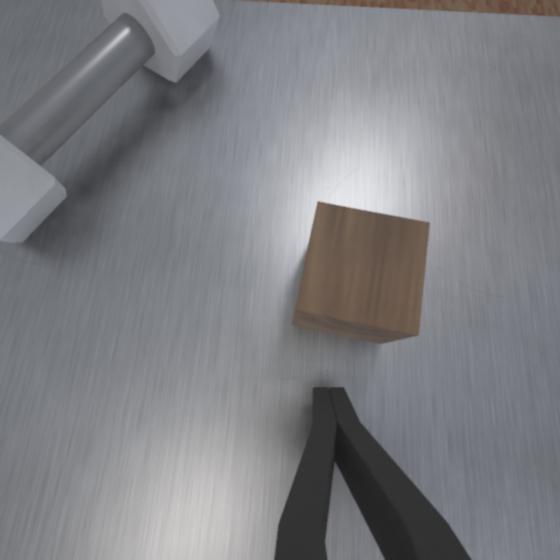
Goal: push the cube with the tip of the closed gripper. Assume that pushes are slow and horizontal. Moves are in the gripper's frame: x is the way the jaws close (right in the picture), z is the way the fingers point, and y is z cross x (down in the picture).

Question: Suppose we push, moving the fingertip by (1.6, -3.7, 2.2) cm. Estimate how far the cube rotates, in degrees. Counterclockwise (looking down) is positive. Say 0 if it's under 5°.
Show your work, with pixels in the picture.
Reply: The push goes from (327, 406) to (355, 318).
In the picture, it goes mostly up.
The center of mass is at (352, 279). Projected to the push's height, it's at (346, 286).
The push's line passes right of the center of mass.
Pushing up, right of the center of mass, turns it counterclockwise.
Answer: 15

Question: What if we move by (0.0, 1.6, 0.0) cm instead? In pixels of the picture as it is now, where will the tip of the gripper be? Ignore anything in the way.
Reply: (326, 434)
